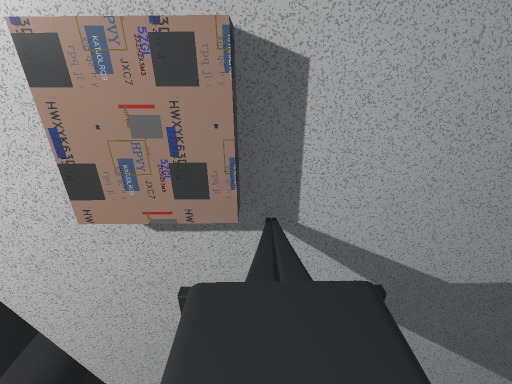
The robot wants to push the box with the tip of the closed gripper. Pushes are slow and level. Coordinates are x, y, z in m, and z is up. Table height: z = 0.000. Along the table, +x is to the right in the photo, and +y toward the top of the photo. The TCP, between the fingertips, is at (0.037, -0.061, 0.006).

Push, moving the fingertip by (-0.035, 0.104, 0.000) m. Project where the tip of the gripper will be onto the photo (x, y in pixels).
(207, 49)

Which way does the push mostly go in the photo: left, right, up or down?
up

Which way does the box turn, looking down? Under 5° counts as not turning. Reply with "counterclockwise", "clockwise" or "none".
counterclockwise
